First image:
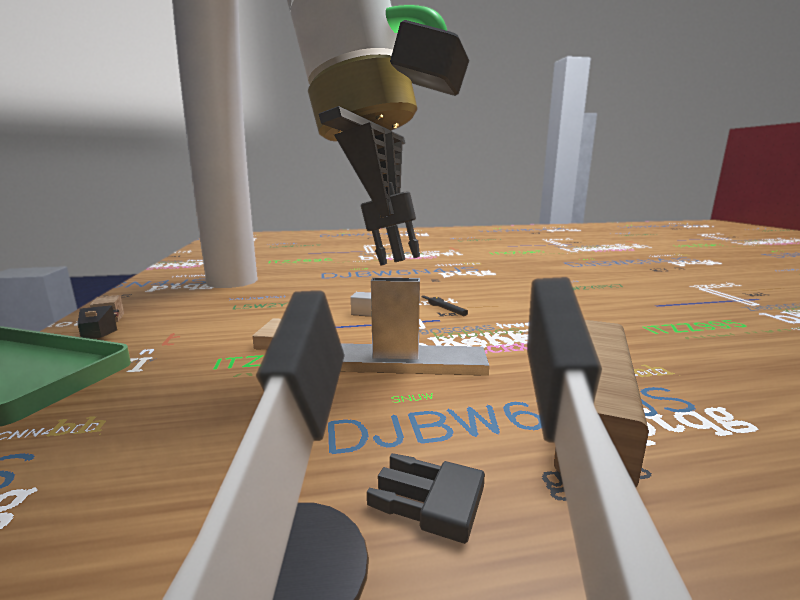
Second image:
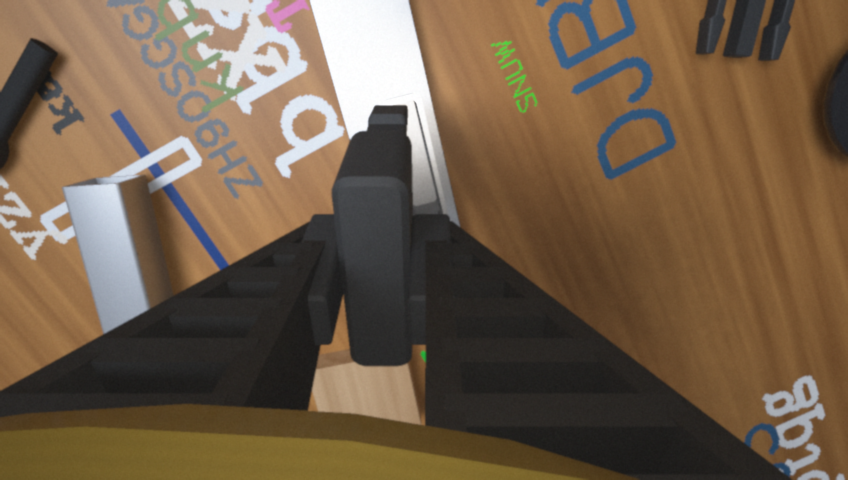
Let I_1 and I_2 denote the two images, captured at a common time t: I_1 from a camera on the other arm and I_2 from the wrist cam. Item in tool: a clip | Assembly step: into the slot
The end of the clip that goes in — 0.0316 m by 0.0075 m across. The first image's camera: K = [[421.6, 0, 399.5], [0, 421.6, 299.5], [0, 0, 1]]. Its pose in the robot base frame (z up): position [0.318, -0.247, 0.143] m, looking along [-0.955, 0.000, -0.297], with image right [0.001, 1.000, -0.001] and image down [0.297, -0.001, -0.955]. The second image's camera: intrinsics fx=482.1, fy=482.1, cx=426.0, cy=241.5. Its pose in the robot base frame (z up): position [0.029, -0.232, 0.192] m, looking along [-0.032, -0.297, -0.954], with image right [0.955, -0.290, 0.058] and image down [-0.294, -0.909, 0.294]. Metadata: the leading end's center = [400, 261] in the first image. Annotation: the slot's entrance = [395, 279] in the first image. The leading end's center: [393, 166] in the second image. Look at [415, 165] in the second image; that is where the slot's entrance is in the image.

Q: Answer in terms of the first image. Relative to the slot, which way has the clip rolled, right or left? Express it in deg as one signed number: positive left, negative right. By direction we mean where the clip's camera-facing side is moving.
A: 13.1

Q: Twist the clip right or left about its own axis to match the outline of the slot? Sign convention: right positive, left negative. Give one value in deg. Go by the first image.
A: 13.1

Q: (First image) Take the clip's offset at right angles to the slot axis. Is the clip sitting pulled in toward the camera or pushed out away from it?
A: Pushed out away from the camera, 4.9 mm.

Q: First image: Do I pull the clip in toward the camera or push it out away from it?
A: Pull it in toward the camera, 4.9 mm.

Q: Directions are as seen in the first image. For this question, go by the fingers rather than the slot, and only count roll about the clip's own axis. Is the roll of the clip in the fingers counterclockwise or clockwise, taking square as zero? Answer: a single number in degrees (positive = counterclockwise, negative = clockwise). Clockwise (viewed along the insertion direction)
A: 0.0

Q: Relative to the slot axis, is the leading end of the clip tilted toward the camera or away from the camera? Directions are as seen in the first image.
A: toward

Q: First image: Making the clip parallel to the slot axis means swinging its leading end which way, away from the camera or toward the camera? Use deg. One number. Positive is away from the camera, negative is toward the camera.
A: 7.8

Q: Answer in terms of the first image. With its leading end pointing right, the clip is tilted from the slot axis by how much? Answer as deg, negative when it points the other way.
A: 13.7
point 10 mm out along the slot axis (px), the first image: [395, 265]
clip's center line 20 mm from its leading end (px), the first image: [393, 233]
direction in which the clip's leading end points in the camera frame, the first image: [0.24, 0.96, 0.16]
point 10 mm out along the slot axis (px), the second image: [417, 171]
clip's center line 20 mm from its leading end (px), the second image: [387, 207]
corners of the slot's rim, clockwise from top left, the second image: [384, 106], [415, 98], [445, 220], [416, 228]
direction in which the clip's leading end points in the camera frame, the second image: [0.00, -0.54, 0.84]
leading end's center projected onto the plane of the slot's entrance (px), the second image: [393, 159]
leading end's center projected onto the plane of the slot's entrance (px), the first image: [400, 277]
